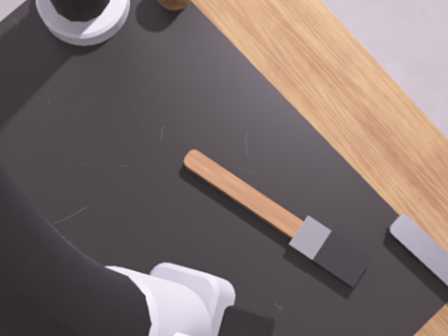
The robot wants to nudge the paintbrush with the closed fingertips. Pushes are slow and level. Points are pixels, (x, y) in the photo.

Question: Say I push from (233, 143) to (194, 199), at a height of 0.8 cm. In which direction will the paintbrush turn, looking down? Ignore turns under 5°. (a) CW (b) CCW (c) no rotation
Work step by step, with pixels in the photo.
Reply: In the photo, it goes mostly down.
The center of mass is at (285, 222).
The push's line passes left of the center of mass.
Pushing down, left of the center of mass, turns it counterclockwise.
Answer: b
